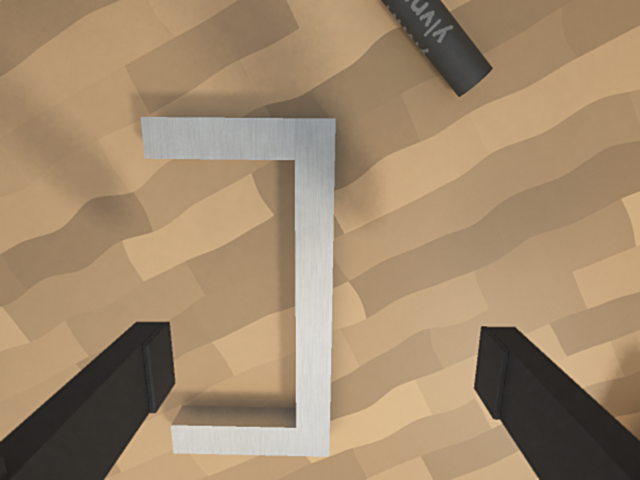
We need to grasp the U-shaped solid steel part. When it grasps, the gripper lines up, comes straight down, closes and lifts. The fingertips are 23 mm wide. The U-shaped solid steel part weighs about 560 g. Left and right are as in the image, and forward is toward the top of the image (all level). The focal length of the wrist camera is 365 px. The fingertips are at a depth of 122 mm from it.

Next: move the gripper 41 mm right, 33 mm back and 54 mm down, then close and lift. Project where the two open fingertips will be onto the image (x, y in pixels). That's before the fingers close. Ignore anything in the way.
(306, 355) and (511, 358)

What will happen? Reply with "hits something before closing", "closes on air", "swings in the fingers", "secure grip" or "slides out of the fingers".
hits something before closing

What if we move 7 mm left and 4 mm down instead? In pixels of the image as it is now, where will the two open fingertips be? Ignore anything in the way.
(158, 344) and (450, 349)

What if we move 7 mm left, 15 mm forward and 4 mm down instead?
(152, 307) and (454, 311)

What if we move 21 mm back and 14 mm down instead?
(193, 382) and (456, 386)

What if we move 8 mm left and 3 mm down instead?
(154, 348) and (450, 352)
